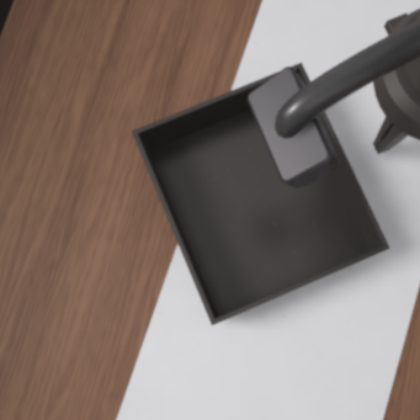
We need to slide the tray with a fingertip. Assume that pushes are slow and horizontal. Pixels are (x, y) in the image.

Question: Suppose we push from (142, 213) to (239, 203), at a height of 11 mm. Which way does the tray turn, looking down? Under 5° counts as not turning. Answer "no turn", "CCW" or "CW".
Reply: no turn

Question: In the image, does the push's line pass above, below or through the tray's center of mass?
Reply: Through it

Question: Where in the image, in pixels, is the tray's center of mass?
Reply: (258, 197)

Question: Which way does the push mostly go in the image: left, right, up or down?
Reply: right
